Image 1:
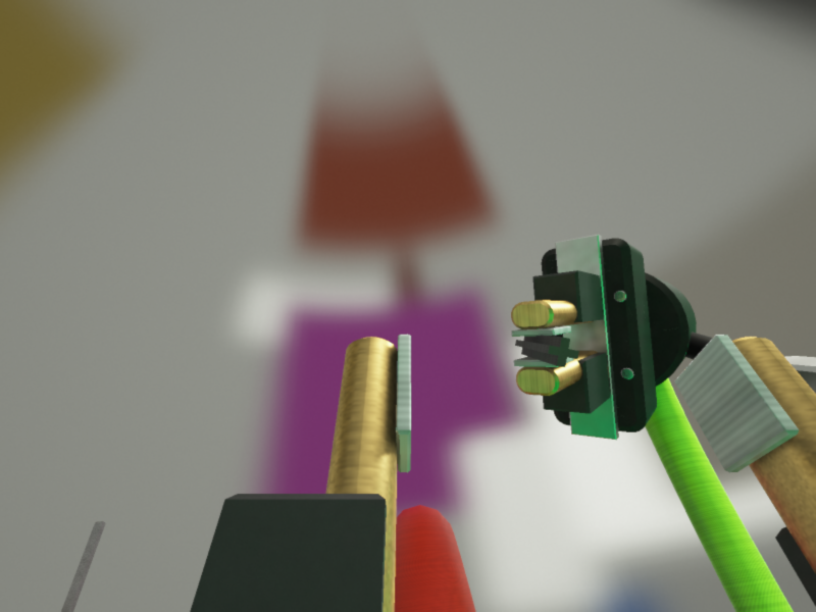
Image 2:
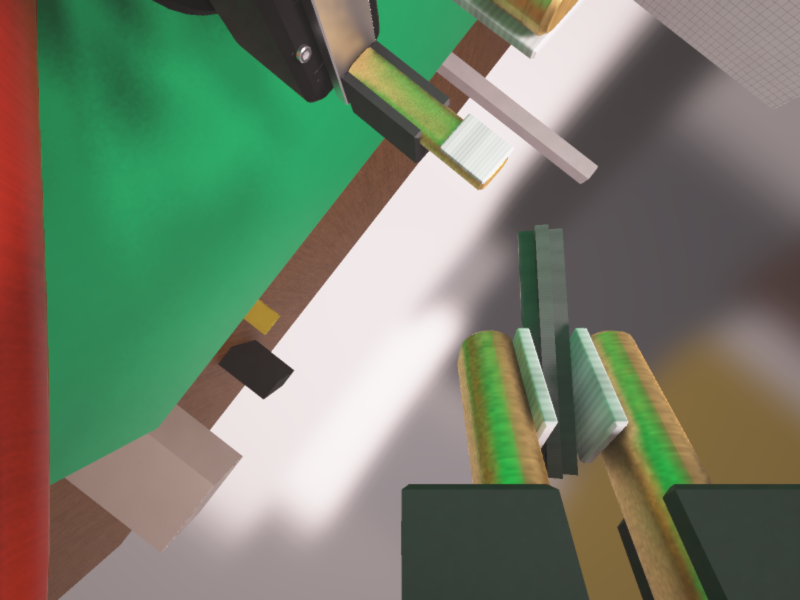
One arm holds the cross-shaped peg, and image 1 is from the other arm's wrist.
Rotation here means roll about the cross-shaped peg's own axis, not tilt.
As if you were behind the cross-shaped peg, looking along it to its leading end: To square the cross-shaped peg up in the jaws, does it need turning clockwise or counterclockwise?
clockwise

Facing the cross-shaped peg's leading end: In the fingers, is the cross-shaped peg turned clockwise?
yes

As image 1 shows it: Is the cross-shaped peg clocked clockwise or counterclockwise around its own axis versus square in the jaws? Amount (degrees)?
clockwise, 14°

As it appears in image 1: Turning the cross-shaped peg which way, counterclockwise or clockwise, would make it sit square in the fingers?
counterclockwise
